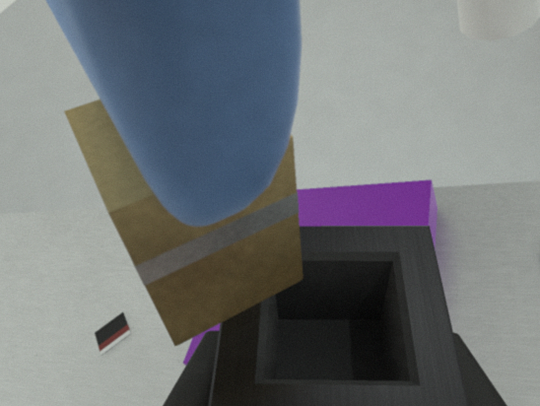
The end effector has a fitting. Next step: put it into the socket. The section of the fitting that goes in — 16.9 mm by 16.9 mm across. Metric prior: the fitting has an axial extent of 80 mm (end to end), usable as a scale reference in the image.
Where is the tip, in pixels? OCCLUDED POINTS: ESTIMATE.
x=214, y=266

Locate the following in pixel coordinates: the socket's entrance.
x=334, y=311

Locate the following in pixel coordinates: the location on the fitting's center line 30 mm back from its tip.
x=151, y=53

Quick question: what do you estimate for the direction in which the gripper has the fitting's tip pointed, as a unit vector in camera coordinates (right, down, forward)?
[0.06, 0.69, 0.72]

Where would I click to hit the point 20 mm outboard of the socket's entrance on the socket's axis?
x=339, y=219

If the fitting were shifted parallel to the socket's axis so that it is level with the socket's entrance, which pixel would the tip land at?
x=224, y=304

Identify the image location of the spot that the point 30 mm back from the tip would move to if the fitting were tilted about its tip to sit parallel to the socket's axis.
x=156, y=58

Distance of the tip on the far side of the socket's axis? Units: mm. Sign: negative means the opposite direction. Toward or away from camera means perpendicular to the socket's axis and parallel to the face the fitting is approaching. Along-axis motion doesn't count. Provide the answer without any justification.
+3.3

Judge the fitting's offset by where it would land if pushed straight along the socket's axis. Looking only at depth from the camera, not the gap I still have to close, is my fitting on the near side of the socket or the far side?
It's on the far side.

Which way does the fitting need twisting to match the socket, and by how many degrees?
Clockwise, 32°

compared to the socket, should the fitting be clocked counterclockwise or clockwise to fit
clockwise

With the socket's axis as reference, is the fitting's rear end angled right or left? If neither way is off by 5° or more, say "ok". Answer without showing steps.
ok

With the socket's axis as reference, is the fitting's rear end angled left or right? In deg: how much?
left, 1°

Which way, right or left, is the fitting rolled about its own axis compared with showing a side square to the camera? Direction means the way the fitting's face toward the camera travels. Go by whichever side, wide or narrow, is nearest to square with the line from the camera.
right

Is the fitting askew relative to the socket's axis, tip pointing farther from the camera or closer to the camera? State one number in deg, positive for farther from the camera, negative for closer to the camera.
-2

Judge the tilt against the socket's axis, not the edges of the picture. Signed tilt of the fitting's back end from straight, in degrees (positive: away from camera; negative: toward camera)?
+2°
